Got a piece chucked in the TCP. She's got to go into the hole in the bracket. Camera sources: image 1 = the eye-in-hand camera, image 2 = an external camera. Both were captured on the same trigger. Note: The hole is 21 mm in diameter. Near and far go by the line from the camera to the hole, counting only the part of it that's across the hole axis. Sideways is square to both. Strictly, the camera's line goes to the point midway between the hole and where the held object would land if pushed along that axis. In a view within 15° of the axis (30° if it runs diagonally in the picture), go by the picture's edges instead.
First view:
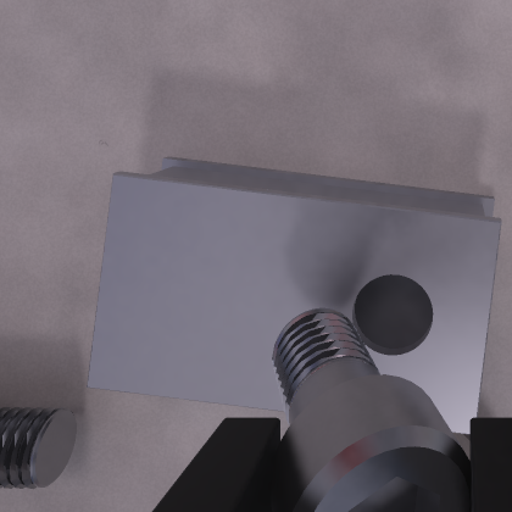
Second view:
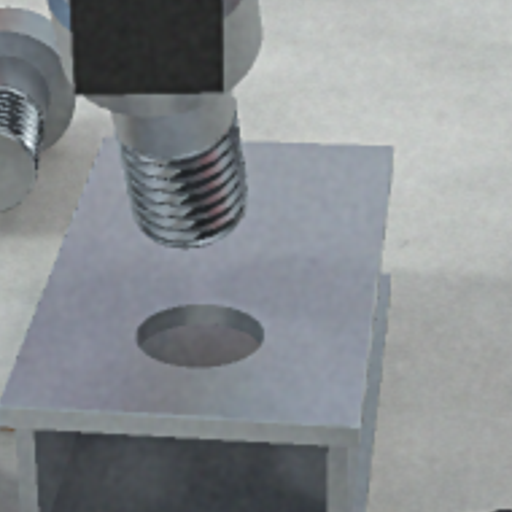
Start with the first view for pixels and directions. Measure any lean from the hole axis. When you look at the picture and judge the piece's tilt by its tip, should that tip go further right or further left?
The tip should go further right.

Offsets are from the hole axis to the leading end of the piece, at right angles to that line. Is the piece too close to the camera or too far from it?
Too far

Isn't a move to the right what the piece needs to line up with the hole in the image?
Yes

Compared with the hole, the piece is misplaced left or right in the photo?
Left

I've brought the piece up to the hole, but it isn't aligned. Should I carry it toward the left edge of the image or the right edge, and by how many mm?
The right edge, 15.1 mm
